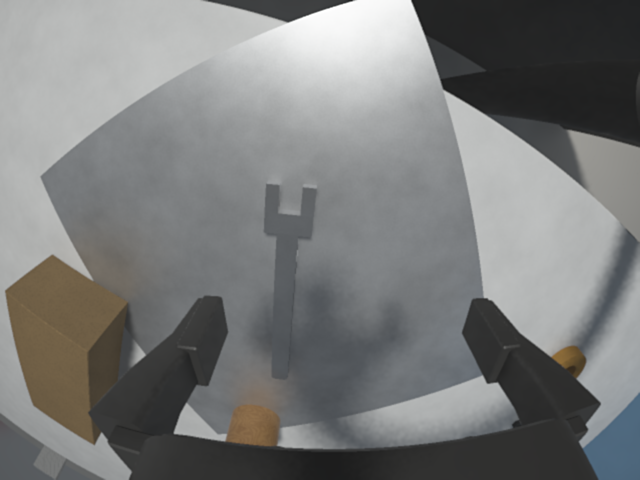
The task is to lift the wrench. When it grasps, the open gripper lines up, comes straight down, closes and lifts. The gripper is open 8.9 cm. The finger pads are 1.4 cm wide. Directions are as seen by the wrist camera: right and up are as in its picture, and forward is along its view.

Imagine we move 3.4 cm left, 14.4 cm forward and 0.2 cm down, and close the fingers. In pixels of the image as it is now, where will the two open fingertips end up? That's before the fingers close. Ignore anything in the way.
[236, 275] and [346, 278]

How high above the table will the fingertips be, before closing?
0.6 cm

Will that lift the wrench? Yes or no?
Yes
